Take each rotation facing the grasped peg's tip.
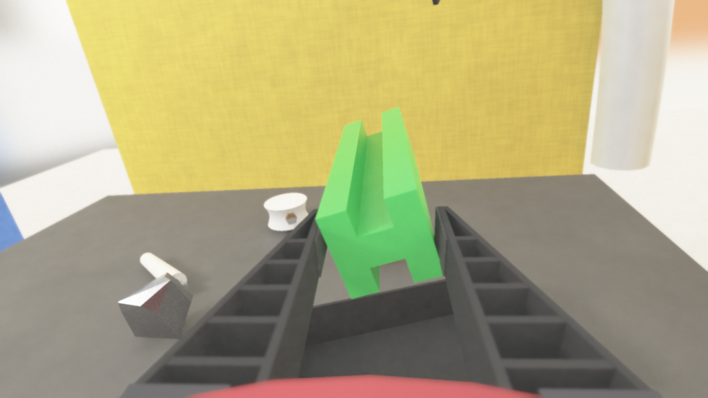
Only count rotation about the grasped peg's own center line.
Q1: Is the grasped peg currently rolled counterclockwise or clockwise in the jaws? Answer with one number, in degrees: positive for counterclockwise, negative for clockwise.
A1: -17
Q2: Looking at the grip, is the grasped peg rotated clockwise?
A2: Yes
